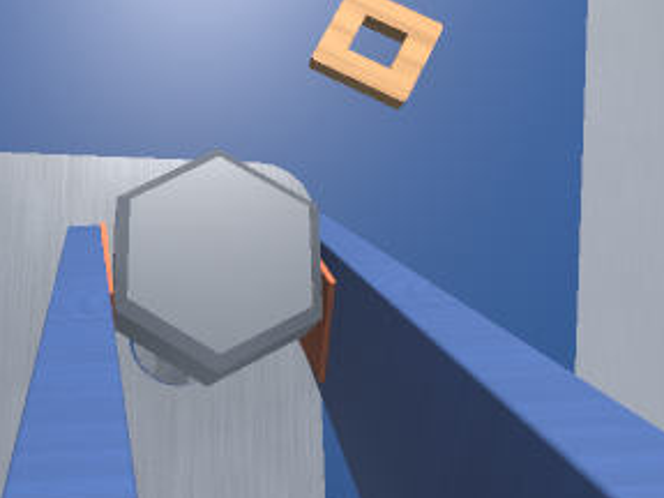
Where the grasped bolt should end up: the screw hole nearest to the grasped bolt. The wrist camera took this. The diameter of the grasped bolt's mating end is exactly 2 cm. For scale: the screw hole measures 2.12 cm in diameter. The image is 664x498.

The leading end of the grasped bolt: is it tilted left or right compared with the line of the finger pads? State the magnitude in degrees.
Left, 1°
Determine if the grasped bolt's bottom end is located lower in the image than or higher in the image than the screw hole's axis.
Lower
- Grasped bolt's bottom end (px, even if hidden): (178, 341)
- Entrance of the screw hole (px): (177, 337)
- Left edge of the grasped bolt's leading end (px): (136, 341)
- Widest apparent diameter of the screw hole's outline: 97 px
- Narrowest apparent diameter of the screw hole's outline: 93 px
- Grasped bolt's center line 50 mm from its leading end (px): (211, 269)
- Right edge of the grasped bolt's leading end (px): (220, 341)
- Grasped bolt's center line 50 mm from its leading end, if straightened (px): (211, 269)
